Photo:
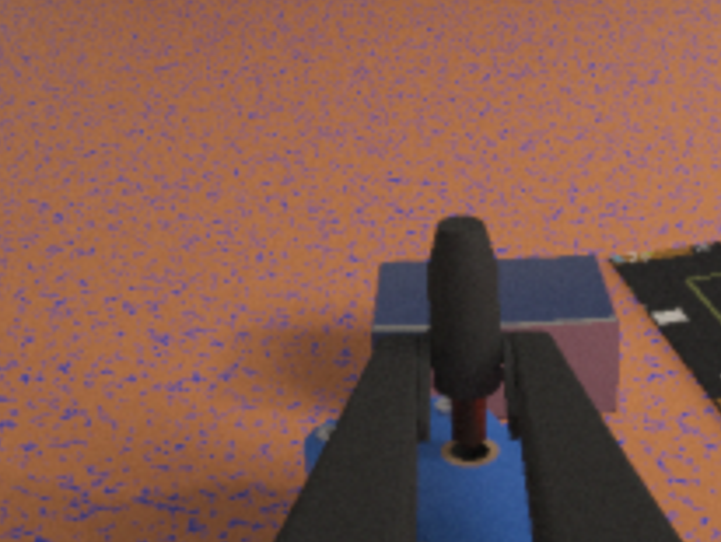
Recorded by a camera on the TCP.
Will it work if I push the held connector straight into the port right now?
Yes. It's lined up and straight, so guide it straight in.
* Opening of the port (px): (469, 451)
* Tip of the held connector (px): (469, 440)
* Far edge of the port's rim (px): (469, 440)
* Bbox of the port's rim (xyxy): [449, 440, 489, 461]
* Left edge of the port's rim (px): (449, 451)
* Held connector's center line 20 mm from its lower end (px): (464, 332)
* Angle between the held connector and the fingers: 90.0°
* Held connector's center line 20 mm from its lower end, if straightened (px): (464, 332)
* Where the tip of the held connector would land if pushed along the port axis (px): (469, 451)
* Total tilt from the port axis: 0.0°
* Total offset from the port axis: 0.00 cm
